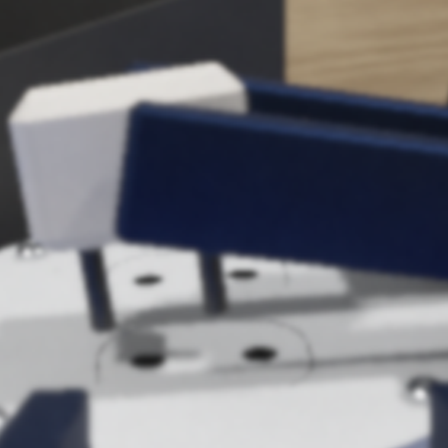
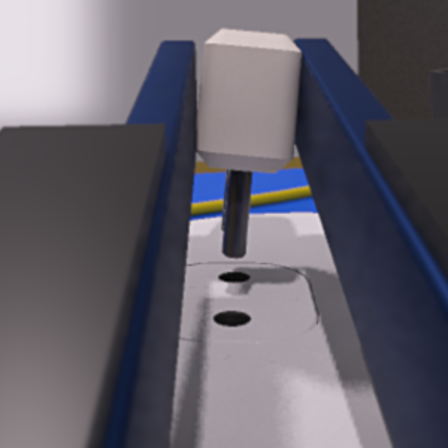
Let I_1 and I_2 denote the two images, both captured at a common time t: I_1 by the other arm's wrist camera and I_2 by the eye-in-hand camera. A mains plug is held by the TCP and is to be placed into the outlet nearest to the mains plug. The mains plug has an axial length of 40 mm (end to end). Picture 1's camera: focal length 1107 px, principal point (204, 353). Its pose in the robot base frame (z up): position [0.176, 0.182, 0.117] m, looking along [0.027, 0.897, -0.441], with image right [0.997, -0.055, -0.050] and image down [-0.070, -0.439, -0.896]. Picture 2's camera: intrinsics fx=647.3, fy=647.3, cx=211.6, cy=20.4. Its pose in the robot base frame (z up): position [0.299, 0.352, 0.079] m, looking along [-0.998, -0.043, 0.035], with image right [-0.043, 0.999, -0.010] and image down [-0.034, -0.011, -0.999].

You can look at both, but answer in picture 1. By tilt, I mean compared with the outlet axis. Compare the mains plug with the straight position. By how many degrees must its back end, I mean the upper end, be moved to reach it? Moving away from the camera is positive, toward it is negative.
-6°
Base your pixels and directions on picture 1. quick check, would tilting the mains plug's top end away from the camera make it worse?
yes
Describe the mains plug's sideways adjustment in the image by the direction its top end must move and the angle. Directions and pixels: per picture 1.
Right, 4°
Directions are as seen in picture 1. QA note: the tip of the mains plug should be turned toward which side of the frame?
Left
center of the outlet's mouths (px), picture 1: (203, 357)
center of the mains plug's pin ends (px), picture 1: (160, 321)
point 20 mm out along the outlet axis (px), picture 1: (197, 247)
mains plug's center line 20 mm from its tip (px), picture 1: (142, 204)
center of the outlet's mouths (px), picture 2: (233, 296)
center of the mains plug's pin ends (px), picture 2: (232, 243)
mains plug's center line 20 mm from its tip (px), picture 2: (241, 138)
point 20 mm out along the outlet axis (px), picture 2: (232, 184)
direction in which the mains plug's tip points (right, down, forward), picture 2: [-0.09, 0.99, -0.11]
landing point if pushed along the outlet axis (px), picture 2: (232, 282)
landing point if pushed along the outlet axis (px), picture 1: (163, 360)
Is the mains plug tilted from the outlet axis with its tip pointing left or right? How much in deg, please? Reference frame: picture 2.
left, 6°
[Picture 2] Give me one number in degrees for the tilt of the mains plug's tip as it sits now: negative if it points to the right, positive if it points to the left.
+6°
